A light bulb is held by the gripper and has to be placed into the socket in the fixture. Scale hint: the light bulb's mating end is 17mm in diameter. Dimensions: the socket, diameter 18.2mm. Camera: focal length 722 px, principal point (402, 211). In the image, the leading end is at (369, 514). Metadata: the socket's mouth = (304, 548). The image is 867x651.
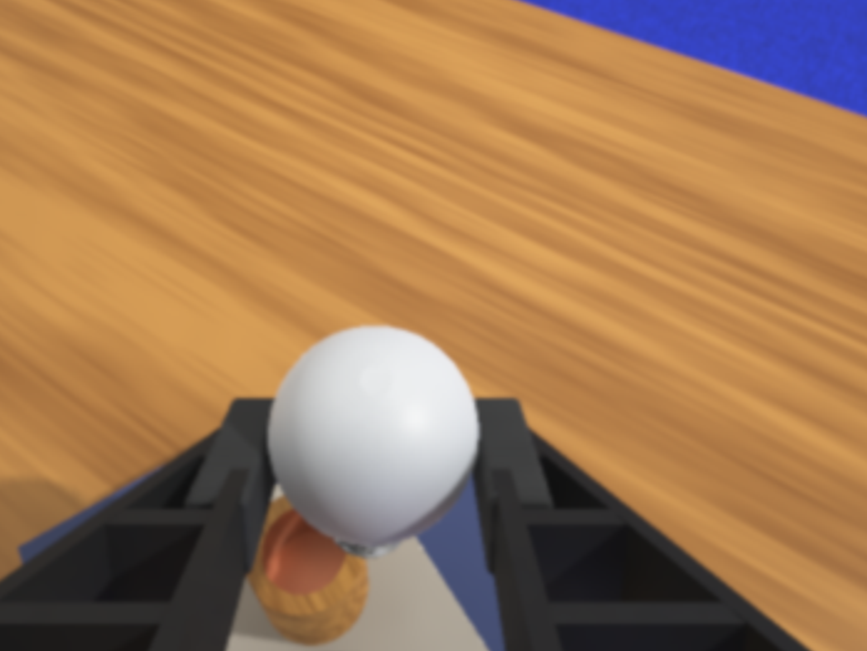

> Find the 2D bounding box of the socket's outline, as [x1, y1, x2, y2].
[261, 505, 346, 594]

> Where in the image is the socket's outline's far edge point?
(297, 506)

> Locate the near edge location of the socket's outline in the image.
(312, 593)

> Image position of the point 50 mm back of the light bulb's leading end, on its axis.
(376, 390)

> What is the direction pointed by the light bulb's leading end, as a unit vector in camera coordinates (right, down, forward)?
[-0.05, 0.67, 0.74]

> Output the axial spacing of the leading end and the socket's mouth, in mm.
19.6 mm

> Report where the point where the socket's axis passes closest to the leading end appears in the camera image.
(294, 515)

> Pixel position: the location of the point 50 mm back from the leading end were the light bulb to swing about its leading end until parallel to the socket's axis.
(357, 389)

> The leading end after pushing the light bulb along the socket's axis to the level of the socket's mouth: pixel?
(372, 546)

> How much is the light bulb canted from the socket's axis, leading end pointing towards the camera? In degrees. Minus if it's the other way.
-1

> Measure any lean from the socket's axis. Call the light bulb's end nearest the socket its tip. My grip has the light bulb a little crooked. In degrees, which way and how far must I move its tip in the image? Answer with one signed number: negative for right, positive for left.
-3°

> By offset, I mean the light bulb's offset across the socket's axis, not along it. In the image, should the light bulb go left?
Yes

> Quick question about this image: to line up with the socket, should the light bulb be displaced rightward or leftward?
It should be displaced leftward.

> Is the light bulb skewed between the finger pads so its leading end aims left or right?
Left
